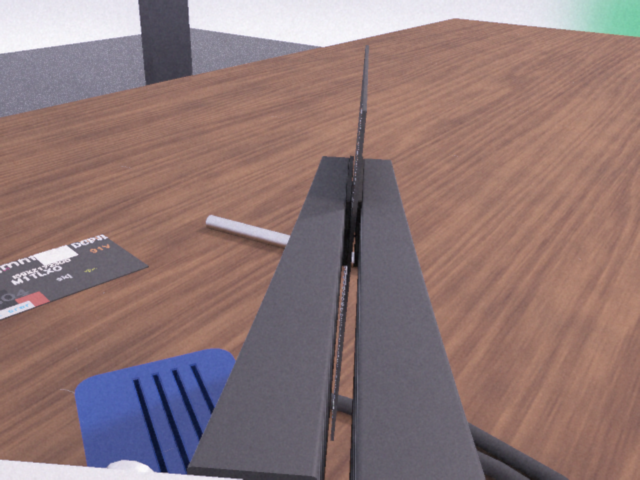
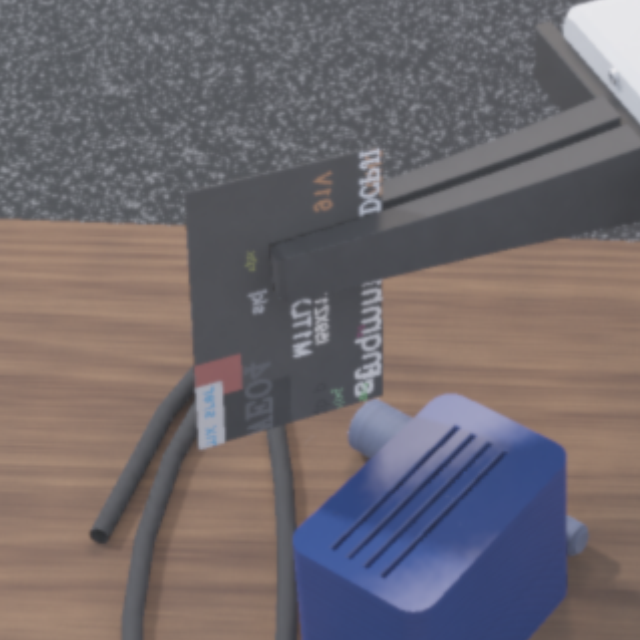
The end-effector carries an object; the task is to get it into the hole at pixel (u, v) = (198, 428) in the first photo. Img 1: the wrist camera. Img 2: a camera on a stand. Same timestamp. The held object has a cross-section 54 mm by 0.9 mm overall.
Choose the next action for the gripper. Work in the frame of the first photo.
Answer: Swing the object's upper end 3.6° away from the camera, pivoting on its tip. Turn it 29.1° counterclockwise, as seen from its upper end. Shift the object 0.0384 m left and 0.0163 m toward the camera. Then guide it straight in.
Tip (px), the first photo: (337, 369)
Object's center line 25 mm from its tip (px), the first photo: (344, 298)
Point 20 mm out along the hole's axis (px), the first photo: (193, 367)
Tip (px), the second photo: (292, 421)
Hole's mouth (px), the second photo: (413, 494)
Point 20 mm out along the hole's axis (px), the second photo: (410, 440)
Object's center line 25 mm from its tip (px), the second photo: (290, 351)
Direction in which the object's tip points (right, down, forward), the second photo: [-0.06, 0.88, 0.46]
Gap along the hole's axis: 0.0057 m
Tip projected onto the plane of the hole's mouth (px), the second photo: (293, 436)
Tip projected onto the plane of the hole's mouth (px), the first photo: (336, 385)
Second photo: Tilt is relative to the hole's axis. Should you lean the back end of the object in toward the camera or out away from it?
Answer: toward
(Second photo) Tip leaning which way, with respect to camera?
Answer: Toward the camera.
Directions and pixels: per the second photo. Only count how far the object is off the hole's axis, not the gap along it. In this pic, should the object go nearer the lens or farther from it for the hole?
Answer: Nearer
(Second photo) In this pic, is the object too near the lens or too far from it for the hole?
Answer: Too far
